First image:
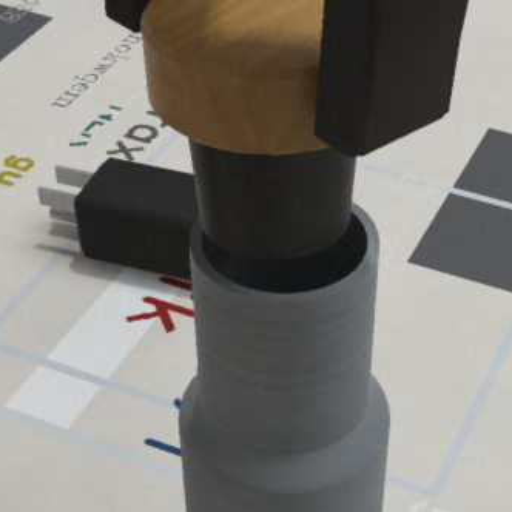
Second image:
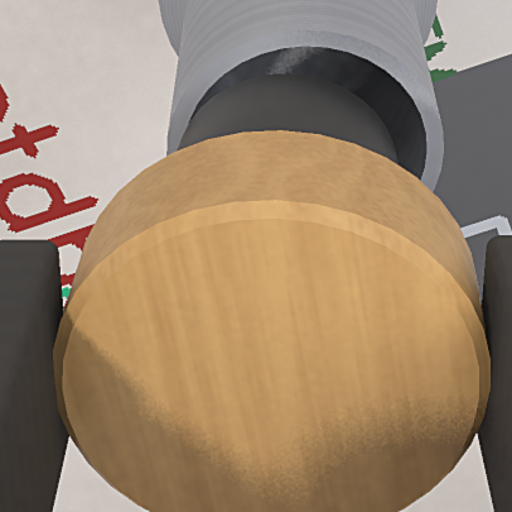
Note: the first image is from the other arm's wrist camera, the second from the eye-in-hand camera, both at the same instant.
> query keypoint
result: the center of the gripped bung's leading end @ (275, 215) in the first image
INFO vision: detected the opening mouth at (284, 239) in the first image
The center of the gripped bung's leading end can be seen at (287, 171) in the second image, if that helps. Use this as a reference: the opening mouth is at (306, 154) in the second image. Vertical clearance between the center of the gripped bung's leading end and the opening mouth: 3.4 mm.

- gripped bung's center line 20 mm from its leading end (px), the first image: (272, 101)
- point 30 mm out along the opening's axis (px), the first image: (284, 70)
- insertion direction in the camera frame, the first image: [-0.03, 0.72, 0.70]
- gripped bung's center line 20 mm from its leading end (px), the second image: (279, 288)
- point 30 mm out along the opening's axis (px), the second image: (314, 339)
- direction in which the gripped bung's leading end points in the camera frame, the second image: [-0.03, -0.45, 0.89]
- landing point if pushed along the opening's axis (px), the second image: (287, 154)
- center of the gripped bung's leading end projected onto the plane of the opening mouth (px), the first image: (275, 233)
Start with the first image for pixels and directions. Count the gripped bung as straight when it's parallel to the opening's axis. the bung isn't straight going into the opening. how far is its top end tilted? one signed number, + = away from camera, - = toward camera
+3°
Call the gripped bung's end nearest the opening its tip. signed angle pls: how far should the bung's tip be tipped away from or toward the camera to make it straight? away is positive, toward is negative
+3°
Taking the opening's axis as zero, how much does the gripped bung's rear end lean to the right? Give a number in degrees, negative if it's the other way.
-1
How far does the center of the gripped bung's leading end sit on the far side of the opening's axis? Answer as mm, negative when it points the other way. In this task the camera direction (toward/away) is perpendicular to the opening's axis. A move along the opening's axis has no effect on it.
+1.5
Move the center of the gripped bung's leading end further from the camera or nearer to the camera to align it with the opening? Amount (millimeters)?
1.5 mm nearer
